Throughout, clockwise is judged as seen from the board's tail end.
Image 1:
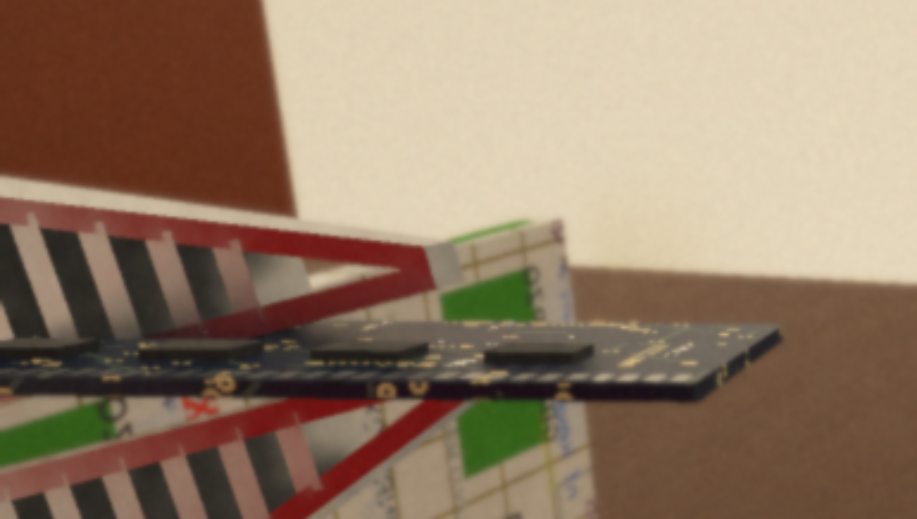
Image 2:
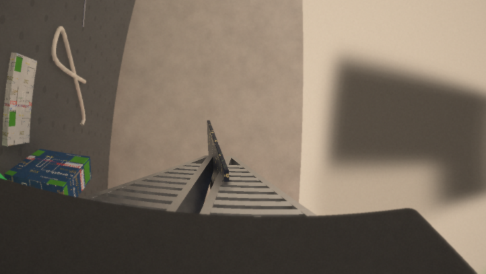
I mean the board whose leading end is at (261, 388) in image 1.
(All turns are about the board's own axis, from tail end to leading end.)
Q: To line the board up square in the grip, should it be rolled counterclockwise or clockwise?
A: clockwise

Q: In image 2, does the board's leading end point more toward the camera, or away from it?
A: away

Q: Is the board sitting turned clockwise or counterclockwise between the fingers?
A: counterclockwise
